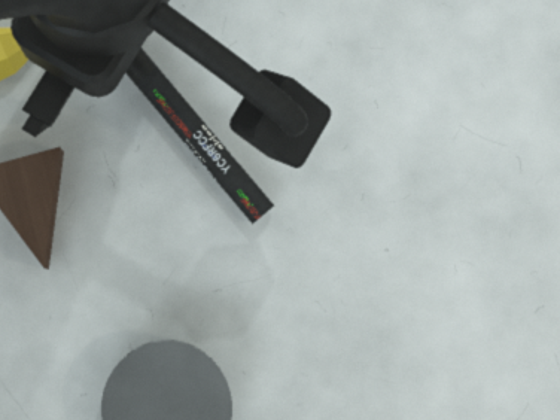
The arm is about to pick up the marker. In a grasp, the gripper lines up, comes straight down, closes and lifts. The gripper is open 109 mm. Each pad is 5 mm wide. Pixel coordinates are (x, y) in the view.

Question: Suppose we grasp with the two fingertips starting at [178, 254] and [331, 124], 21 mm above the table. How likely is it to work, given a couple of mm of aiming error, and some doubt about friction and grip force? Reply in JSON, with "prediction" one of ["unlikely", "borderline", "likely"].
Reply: {"prediction": "unlikely"}
